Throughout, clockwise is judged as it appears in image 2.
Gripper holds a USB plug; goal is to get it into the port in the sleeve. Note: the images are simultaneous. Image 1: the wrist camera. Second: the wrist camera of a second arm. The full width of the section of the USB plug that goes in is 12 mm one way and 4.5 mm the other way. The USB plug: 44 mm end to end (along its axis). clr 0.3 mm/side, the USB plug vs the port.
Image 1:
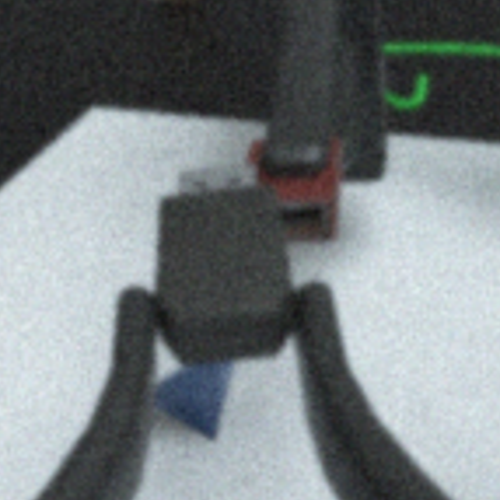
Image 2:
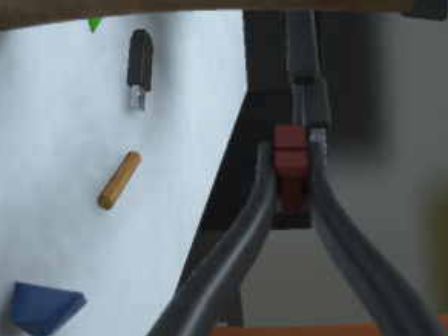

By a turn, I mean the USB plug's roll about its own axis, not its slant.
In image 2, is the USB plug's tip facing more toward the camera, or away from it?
Toward
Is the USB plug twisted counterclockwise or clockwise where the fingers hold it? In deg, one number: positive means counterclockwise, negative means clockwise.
-5.2
